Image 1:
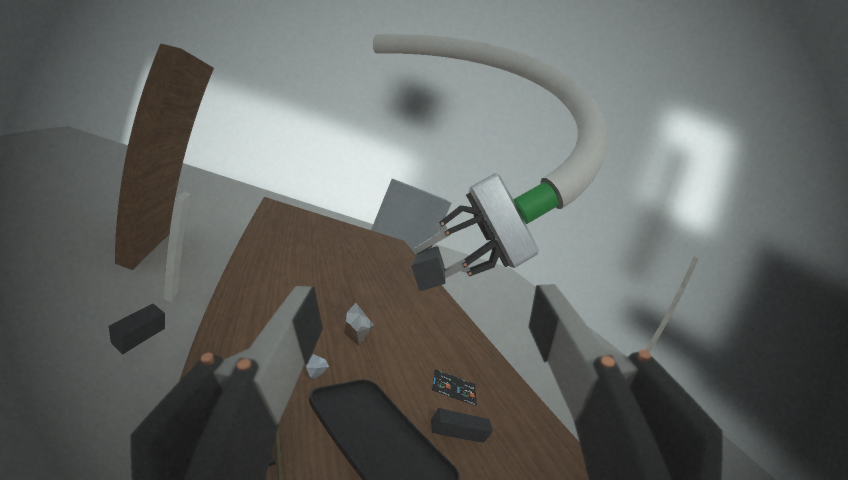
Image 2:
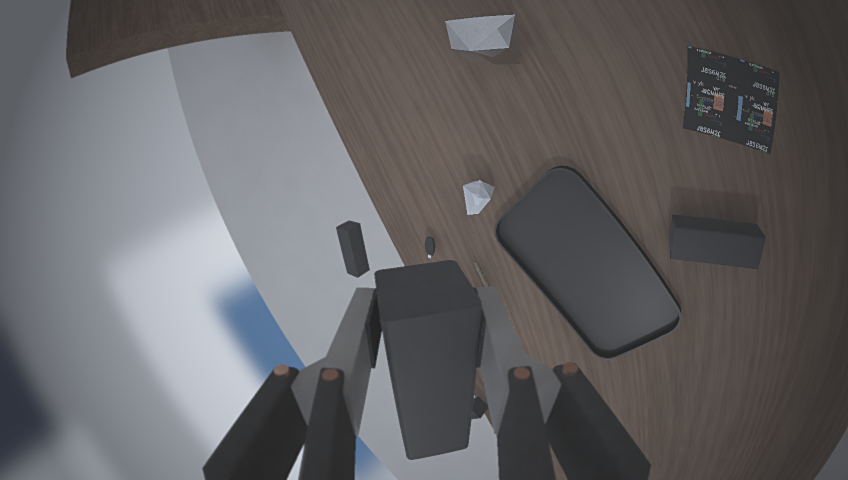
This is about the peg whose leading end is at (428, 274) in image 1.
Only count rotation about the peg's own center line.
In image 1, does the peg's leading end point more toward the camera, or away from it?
toward
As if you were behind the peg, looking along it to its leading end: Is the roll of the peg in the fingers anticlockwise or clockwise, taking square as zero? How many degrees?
anticlockwise, 12°
